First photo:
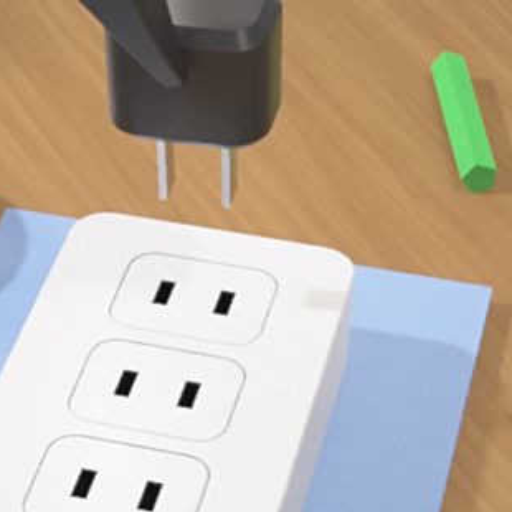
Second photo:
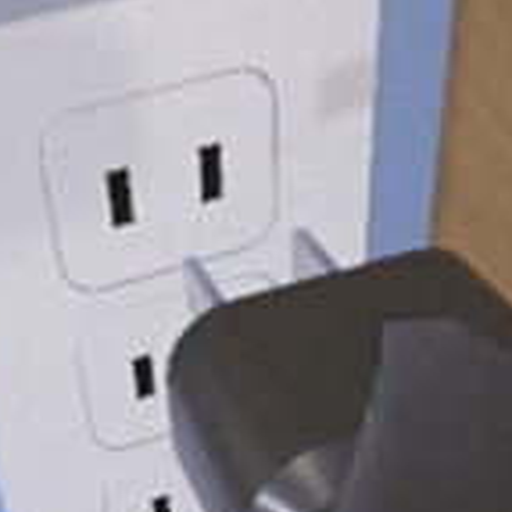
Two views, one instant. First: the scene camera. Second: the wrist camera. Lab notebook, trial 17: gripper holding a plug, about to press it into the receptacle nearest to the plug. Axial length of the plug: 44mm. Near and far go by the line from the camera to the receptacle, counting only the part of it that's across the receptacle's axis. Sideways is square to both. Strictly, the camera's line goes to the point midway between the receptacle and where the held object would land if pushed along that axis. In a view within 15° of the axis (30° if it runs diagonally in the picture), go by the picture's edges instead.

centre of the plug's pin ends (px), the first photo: [198, 194]
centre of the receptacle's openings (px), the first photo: [194, 297]
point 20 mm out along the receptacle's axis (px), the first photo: [196, 219]
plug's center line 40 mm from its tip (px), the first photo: [193, 18]
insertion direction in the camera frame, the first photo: [0.01, 0.72, 0.69]
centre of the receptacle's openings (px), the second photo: [166, 185]
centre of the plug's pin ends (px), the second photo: [243, 265]
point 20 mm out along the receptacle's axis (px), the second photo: [225, 255]
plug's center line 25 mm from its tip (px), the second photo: [340, 397]
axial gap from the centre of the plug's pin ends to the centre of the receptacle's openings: 25 mm
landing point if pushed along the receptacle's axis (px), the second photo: [165, 176]
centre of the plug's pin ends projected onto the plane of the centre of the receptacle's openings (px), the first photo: [196, 293]

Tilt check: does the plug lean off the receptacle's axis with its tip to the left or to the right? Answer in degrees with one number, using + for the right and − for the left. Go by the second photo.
3

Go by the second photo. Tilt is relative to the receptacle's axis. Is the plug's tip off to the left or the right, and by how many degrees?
The right, 3°

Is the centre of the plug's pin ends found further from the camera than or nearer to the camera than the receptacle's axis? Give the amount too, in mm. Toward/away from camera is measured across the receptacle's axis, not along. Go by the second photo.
nearer, 1 mm

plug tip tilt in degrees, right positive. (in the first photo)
3

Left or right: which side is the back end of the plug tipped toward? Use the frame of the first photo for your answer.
Left
